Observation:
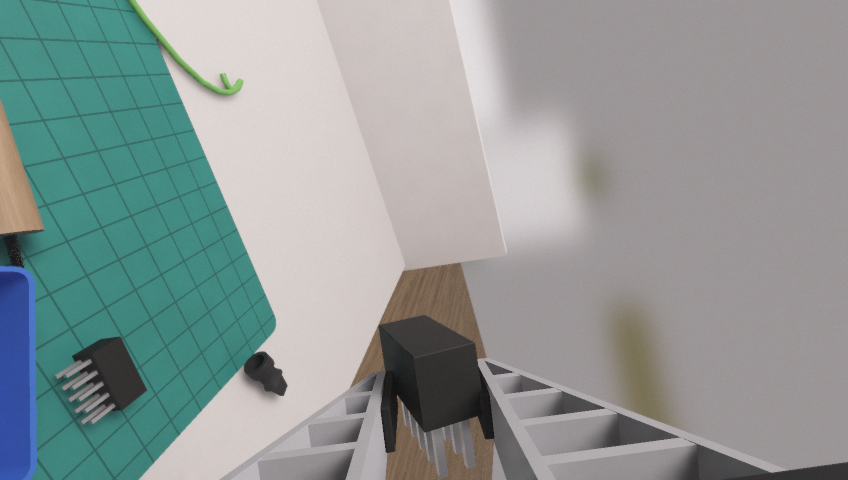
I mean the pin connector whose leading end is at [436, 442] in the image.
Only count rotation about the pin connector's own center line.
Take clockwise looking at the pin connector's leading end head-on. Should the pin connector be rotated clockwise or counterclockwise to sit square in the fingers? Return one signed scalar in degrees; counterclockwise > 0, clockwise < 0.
+17

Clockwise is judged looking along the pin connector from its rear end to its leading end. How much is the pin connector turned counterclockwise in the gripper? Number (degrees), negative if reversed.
+17

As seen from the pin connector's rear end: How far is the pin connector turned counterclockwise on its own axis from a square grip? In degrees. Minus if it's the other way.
+17
